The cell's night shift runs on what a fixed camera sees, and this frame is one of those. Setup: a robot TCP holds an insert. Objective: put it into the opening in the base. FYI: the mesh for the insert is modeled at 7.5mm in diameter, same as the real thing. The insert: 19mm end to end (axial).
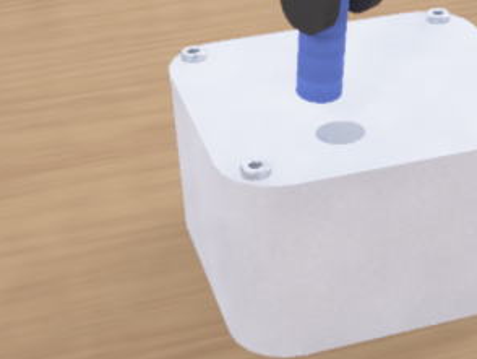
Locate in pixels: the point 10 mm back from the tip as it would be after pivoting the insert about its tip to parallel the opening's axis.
(316, 33)

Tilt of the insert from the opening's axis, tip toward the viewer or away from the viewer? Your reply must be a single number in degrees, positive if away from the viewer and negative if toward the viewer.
5

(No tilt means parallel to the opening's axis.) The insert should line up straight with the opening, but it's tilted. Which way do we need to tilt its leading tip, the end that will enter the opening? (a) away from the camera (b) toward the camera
b

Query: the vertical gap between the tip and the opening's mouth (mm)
9

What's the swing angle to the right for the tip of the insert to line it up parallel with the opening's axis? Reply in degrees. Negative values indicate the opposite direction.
5

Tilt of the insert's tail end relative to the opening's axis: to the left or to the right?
Right

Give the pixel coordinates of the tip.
(319, 91)

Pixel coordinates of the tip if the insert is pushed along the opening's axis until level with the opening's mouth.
(321, 140)

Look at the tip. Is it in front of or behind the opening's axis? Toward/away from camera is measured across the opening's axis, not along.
In front

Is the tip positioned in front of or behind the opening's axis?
In front

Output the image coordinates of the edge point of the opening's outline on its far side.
(339, 120)

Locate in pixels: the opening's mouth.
(340, 132)

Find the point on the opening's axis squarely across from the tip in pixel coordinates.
(338, 83)

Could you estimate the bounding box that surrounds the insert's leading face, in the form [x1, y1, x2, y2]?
[295, 79, 342, 103]

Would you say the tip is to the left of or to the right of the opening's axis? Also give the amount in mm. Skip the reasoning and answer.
3 mm left
